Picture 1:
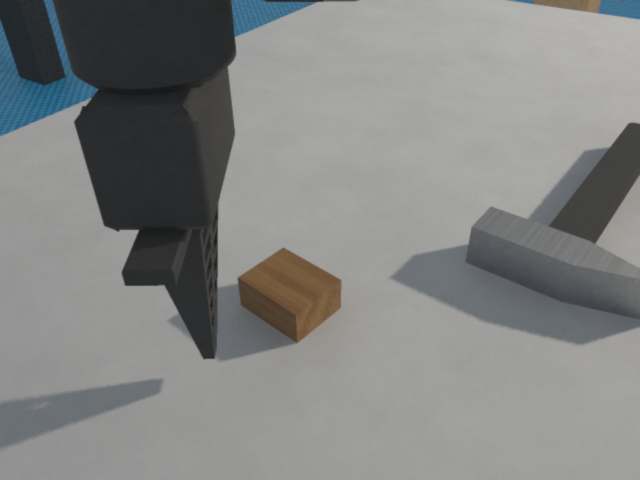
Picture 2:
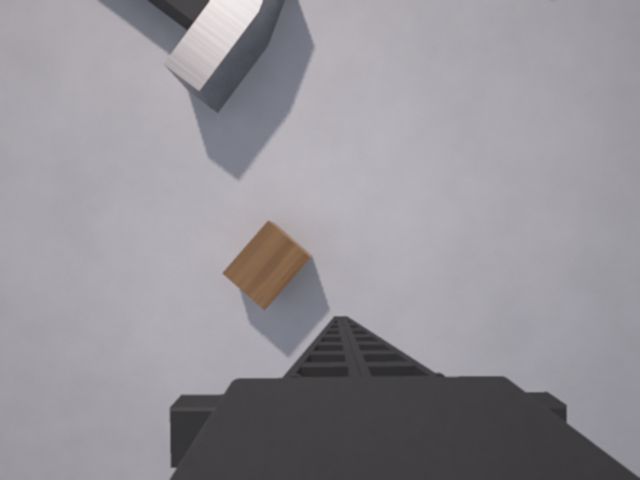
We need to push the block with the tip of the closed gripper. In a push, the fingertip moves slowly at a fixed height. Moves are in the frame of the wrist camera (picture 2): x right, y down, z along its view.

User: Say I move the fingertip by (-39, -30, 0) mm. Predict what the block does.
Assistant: It slides along with almost no turn.

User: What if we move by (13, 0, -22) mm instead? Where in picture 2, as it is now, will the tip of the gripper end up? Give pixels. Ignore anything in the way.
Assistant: (370, 335)

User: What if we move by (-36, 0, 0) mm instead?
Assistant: (278, 320)

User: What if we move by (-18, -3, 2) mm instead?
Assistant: (310, 313)

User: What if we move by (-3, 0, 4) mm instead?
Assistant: (335, 317)

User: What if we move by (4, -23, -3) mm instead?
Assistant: (348, 281)
